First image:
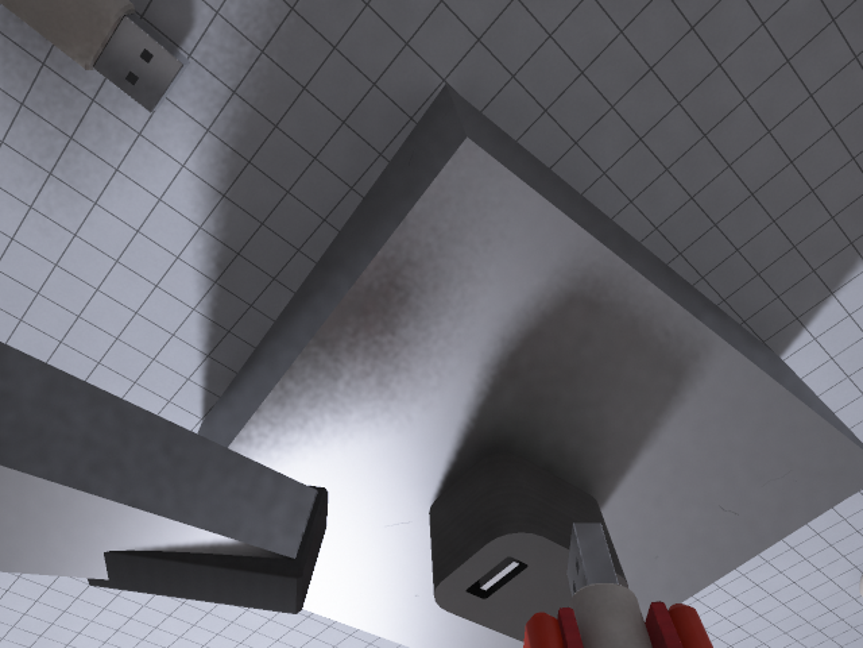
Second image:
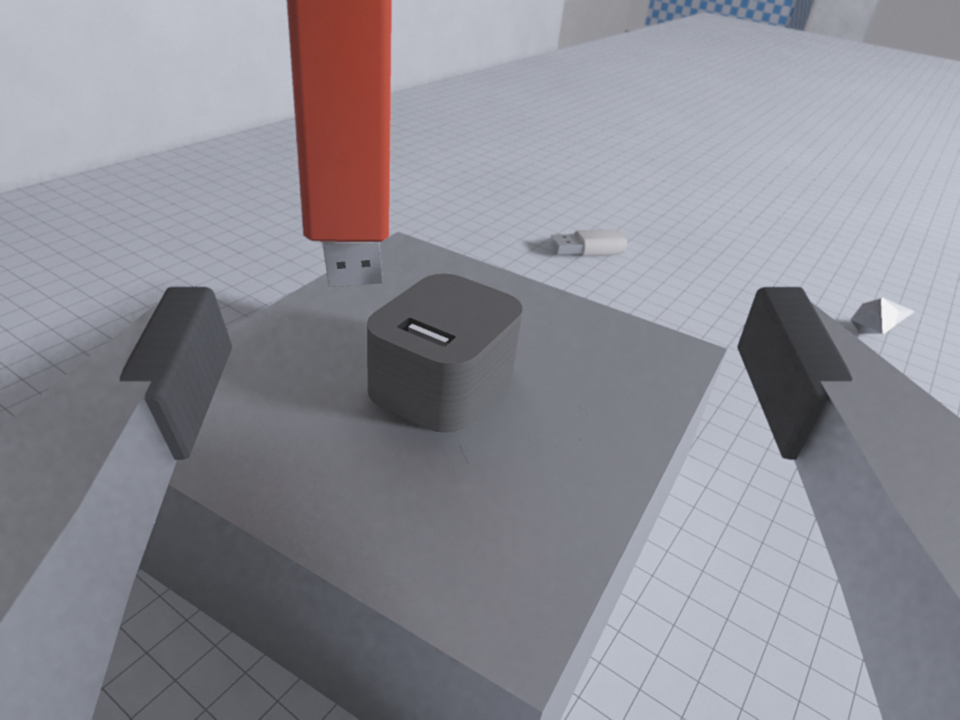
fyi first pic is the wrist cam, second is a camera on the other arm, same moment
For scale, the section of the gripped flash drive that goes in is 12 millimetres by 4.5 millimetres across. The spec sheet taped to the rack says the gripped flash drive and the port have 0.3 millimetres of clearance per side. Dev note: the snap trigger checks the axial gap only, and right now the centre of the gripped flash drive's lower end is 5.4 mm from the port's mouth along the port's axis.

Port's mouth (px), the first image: (496, 578)
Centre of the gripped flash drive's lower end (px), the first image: (583, 548)
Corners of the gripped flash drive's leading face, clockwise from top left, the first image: (572, 521), (601, 521), (593, 573), (566, 573)
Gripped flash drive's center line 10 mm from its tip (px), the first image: (596, 602)
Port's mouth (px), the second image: (426, 331)
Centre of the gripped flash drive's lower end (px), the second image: (355, 280)
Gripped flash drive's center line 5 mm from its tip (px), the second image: (353, 261)
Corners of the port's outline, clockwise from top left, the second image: (395, 327), (409, 317), (457, 336), (444, 347)
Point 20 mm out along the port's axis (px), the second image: (430, 249)
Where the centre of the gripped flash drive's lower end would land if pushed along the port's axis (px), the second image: (356, 300)
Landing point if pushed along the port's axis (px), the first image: (574, 521)

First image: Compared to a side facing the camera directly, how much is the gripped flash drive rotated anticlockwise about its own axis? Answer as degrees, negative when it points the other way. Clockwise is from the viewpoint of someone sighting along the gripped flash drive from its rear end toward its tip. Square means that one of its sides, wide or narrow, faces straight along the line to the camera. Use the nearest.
-14.8

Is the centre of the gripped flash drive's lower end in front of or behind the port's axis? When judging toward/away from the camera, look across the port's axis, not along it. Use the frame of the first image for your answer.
In front

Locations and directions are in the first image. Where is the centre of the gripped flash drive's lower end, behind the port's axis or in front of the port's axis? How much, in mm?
11.9 mm in front

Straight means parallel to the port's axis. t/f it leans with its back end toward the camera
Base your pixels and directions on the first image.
true

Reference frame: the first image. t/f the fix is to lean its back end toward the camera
false

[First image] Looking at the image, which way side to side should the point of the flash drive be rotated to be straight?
Left

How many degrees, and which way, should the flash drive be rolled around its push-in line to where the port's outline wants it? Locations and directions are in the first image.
39.2° clockwise.

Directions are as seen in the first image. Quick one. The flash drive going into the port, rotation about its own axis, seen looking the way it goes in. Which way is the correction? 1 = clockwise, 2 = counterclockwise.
1

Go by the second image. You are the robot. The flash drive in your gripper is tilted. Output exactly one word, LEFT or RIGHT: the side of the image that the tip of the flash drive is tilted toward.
RIGHT

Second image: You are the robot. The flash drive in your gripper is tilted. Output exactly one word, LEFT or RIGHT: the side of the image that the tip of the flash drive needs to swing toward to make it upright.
LEFT

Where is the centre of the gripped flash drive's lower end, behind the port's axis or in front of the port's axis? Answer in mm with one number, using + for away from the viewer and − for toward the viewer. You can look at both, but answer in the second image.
12.1

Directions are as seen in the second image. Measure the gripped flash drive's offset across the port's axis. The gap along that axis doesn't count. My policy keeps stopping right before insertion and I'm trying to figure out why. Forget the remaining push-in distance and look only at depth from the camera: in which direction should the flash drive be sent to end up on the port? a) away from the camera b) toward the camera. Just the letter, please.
b
